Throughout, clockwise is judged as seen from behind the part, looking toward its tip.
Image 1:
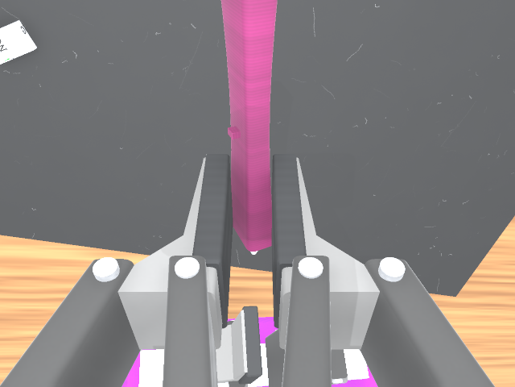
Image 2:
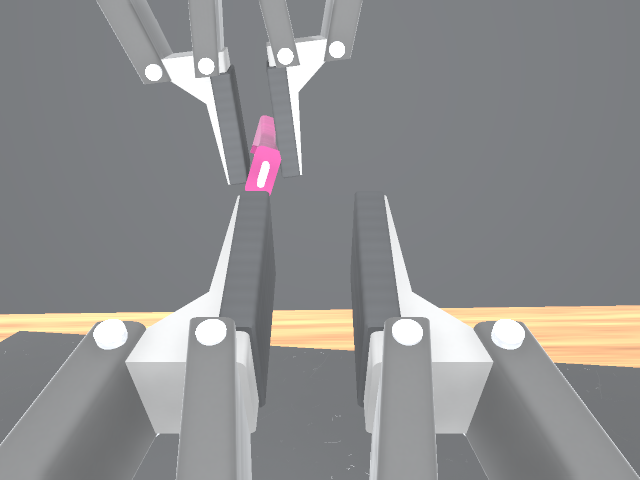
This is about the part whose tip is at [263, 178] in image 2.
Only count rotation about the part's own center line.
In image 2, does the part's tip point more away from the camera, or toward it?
Toward
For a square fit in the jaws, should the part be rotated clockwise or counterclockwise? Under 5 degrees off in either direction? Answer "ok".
Clockwise
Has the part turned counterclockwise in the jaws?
Yes
